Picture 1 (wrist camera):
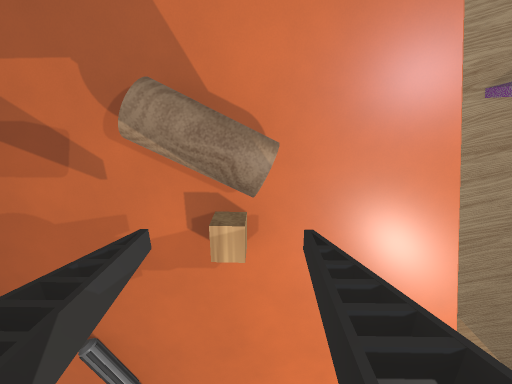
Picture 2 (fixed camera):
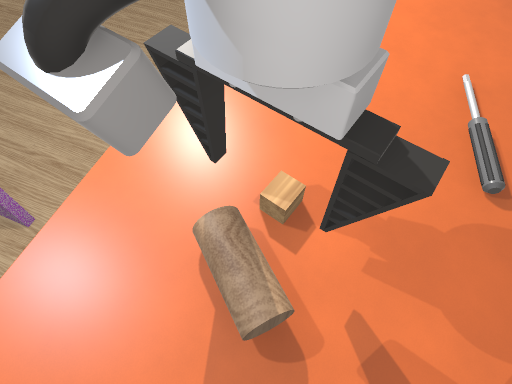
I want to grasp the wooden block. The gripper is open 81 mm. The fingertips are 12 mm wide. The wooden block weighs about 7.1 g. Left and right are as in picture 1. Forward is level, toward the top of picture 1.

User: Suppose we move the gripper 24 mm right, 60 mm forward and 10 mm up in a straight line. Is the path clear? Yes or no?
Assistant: Yes
